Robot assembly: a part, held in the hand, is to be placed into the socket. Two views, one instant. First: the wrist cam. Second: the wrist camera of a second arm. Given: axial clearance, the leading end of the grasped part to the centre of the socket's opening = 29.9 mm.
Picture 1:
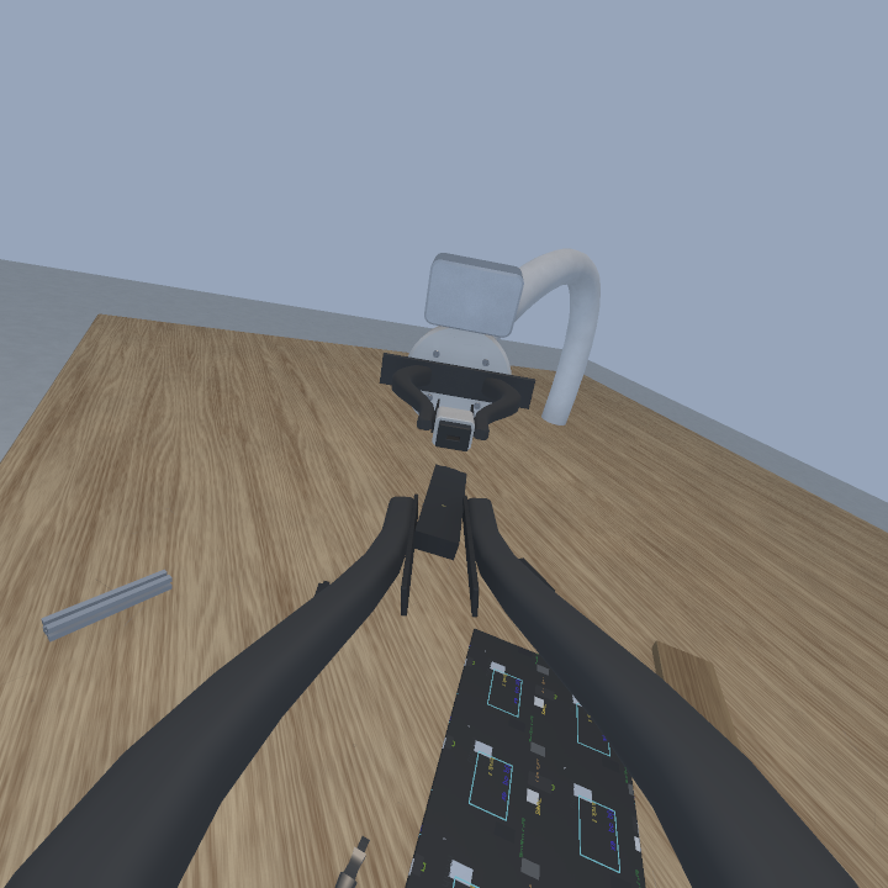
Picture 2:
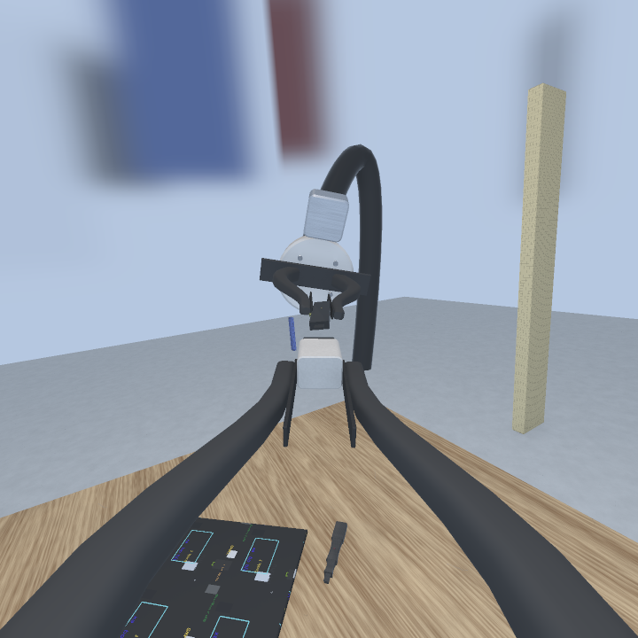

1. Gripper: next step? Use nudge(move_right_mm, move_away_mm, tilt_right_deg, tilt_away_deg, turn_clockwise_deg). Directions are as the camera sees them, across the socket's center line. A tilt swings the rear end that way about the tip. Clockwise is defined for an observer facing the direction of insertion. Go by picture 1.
nudge(0.8, -1.6, 4, 1, -7)
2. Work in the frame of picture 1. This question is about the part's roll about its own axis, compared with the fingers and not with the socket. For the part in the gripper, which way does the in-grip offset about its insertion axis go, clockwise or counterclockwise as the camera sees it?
clockwise
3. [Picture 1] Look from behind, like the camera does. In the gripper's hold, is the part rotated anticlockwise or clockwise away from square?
It's rotated clockwise by 15 degrees.
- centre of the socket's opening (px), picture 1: (453, 438)
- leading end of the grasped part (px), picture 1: (450, 469)
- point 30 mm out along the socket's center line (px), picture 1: (453, 465)
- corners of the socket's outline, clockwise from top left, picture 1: (447, 435), (460, 437), (459, 441), (446, 439)
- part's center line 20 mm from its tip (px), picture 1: (445, 494)
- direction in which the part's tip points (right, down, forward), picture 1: [0.09, -0.30, 0.95]
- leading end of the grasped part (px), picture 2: (318, 328)
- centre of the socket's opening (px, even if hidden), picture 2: (318, 347)
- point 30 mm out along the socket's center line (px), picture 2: (317, 325)
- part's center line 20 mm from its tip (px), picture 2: (320, 317)
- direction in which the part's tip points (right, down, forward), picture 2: [-0.05, 0.29, -0.95]
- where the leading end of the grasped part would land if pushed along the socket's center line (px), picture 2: (320, 351)
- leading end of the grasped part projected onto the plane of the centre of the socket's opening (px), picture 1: (451, 441)
